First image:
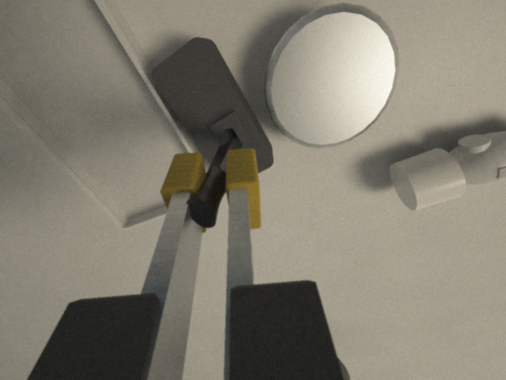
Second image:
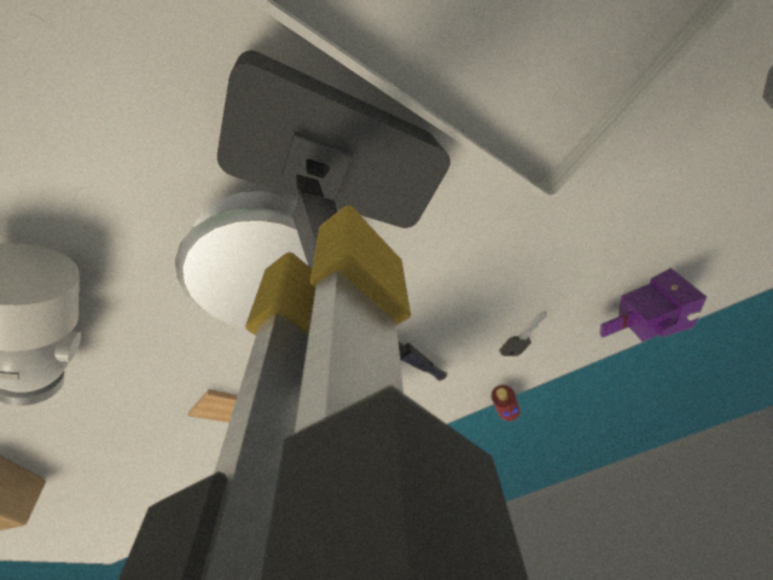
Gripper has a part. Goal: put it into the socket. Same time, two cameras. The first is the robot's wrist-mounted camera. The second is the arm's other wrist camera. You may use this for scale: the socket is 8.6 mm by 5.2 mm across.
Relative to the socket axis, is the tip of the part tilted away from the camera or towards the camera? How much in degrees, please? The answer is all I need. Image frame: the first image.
Away, 3.9°
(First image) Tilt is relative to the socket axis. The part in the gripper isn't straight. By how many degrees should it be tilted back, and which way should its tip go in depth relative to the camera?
3.9°, tip toward the camera
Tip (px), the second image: x=305, y=182
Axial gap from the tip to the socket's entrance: 7 mm
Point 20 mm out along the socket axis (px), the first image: x=226, y=148
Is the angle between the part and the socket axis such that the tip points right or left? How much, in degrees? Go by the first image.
Right, 4.3°
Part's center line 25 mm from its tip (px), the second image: x=318, y=225
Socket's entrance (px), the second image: x=317, y=169
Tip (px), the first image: x=237, y=142
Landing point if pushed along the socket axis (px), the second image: x=305, y=172
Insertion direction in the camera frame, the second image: [-0.21, -0.68, 0.71]
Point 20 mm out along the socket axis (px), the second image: x=321, y=197
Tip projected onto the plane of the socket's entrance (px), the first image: x=238, y=137
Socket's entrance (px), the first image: x=231, y=134
